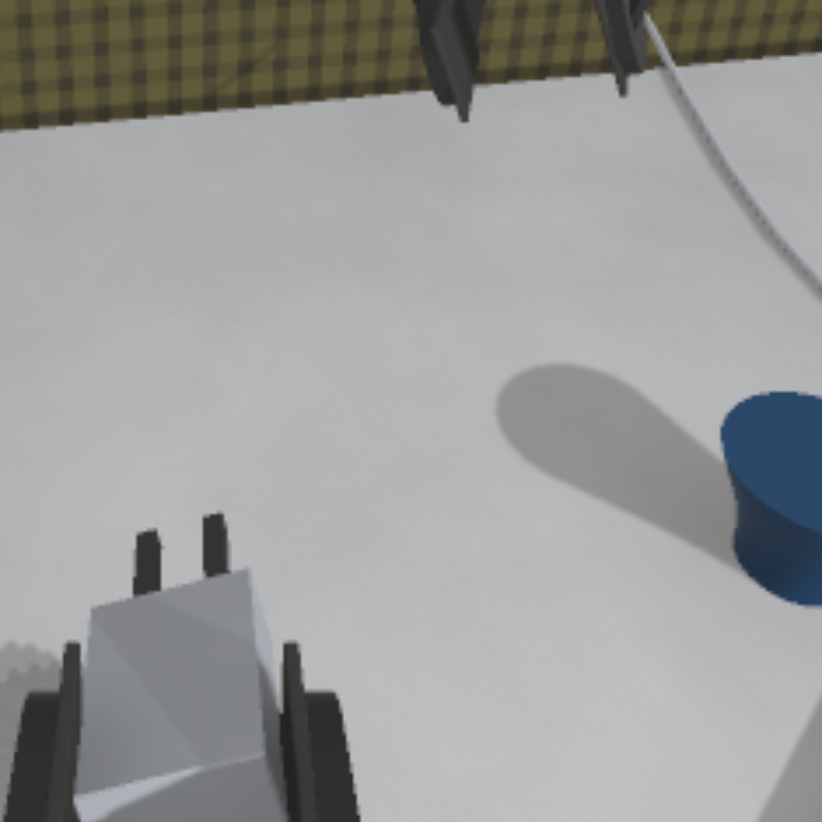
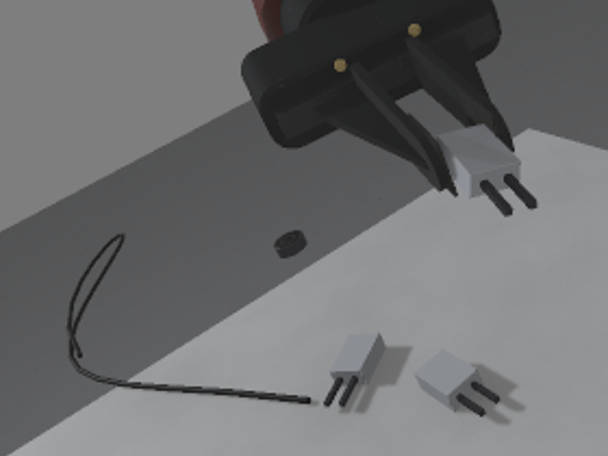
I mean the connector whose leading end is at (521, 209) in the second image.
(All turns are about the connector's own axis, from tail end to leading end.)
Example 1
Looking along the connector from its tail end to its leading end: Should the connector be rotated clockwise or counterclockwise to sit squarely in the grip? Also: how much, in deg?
16° clockwise
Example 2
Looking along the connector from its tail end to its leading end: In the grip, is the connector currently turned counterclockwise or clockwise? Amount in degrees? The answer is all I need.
16° counterclockwise
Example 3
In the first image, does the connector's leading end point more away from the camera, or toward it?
away
